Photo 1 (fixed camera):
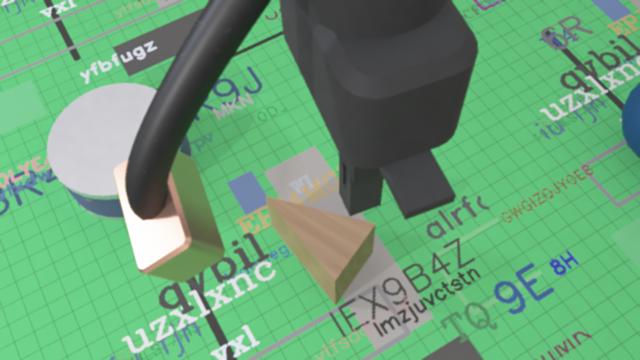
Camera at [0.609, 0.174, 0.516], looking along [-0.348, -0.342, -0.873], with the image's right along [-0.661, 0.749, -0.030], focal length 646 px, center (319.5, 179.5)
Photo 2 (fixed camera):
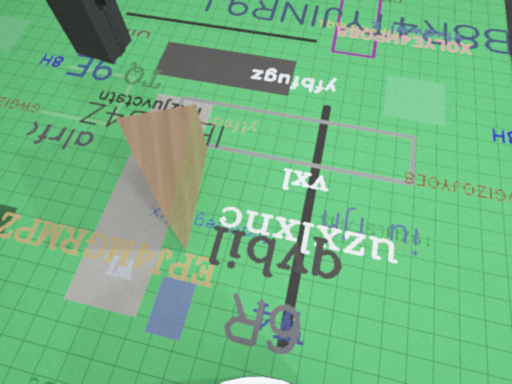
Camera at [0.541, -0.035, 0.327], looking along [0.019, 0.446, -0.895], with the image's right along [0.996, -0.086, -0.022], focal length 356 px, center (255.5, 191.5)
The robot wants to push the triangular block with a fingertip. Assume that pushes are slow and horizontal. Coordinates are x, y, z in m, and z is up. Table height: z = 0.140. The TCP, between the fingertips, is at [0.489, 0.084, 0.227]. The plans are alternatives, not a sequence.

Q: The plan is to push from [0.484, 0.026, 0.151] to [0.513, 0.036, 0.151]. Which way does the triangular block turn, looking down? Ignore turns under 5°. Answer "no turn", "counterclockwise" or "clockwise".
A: counterclockwise

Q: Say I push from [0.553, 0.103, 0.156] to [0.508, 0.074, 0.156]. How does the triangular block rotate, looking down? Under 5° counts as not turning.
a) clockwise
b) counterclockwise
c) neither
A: b

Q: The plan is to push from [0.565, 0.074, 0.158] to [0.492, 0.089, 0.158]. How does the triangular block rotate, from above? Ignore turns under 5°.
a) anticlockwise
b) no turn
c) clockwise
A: a

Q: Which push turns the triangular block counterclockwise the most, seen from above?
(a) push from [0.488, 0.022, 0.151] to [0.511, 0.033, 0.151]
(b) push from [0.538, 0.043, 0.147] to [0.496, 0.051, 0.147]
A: (a)

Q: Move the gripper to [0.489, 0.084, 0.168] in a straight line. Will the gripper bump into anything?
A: Yes

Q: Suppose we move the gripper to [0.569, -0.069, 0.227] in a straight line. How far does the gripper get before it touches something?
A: All the way
